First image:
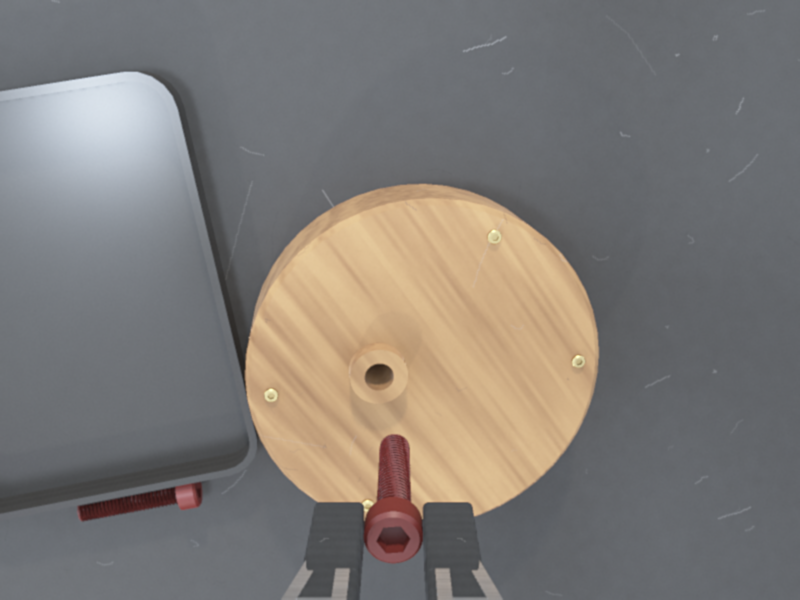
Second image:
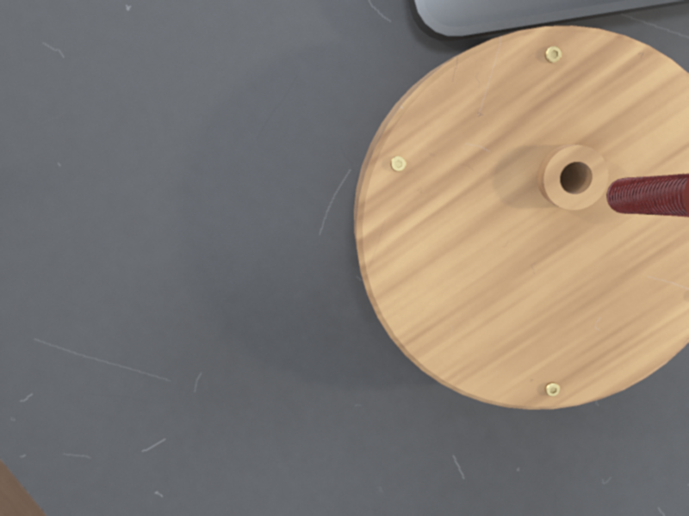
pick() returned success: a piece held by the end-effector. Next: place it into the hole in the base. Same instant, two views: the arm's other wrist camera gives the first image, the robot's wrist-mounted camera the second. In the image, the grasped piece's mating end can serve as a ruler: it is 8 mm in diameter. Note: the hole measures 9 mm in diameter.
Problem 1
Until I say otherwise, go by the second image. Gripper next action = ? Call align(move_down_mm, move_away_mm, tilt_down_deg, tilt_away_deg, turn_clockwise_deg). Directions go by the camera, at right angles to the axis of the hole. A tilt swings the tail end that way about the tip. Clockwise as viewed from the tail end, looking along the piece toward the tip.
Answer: align(-1.2, 3.0, 7, 0, 0)

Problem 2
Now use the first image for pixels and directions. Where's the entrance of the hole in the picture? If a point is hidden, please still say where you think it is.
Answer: (379, 377)

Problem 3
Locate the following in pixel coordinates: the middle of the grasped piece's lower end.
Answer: (394, 446)

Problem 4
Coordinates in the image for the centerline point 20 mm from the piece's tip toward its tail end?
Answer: (394, 487)

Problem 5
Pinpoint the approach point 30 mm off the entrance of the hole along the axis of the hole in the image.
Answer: (390, 423)

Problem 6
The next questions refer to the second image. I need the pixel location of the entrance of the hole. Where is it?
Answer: (576, 178)

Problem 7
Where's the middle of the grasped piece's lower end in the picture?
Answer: (623, 195)

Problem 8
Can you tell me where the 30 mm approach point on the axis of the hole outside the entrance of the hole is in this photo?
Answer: (624, 190)

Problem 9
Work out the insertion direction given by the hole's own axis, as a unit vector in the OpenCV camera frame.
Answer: [-0.01, -0.22, 0.98]

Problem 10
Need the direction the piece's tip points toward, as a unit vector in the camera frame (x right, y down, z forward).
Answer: [-0.04, -0.09, 0.99]

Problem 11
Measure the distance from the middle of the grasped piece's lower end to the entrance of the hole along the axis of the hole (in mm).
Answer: 36.9

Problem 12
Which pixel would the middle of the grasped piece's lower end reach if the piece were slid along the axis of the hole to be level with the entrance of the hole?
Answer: (564, 179)

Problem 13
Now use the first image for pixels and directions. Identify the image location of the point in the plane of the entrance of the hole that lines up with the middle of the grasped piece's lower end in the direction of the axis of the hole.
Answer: (380, 386)

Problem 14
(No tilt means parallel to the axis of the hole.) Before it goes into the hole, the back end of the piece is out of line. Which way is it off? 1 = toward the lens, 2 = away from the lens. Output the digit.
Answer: 1

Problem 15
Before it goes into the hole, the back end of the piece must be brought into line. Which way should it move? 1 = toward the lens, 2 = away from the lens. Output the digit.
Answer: 2
